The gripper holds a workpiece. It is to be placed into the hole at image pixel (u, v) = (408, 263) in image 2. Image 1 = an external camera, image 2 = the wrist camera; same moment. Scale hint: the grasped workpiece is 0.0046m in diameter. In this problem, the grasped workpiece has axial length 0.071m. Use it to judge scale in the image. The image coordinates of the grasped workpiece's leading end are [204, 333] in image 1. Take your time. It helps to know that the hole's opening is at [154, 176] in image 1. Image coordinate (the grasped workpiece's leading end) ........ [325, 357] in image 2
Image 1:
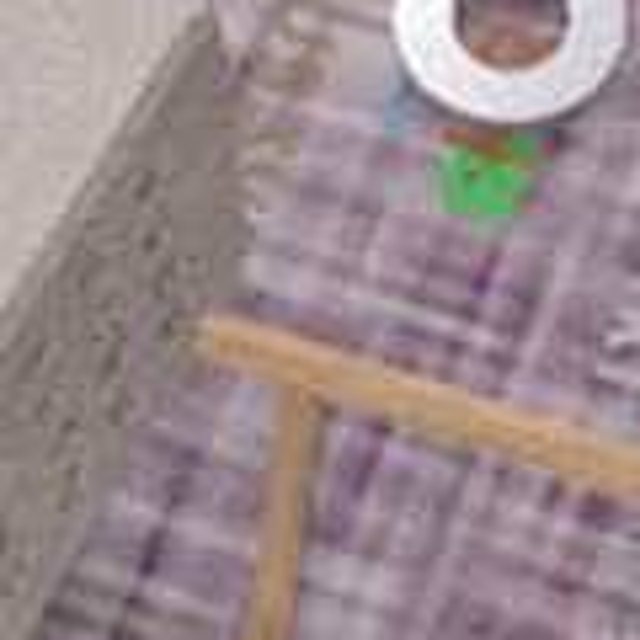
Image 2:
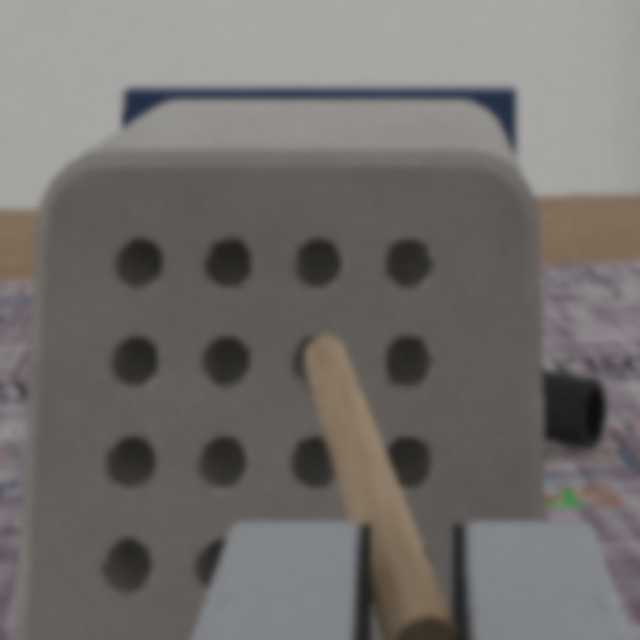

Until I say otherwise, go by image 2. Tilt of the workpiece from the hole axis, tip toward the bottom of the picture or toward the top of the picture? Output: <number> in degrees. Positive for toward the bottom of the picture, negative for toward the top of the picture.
+1
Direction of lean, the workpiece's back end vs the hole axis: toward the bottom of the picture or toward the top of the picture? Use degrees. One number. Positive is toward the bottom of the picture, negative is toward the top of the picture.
-1
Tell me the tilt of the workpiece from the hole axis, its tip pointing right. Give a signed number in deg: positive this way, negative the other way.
-9
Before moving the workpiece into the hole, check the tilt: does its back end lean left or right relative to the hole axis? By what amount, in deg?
9° right
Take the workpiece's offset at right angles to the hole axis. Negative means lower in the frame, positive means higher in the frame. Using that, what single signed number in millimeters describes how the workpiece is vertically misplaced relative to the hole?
-7.5 mm
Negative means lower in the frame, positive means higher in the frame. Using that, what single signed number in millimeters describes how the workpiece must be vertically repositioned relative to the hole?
+7.5 mm
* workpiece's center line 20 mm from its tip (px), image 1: [401, 397]
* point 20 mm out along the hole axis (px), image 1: [338, 267]
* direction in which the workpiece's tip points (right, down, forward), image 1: [-0.94, -0.31, 0.14]
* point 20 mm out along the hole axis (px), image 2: [407, 305]
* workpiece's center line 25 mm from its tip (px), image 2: [349, 429]
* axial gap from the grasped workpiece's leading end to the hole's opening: 10.2 mm
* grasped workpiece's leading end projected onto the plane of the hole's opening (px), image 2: [330, 332]
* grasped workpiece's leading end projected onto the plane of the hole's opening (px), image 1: [111, 287]
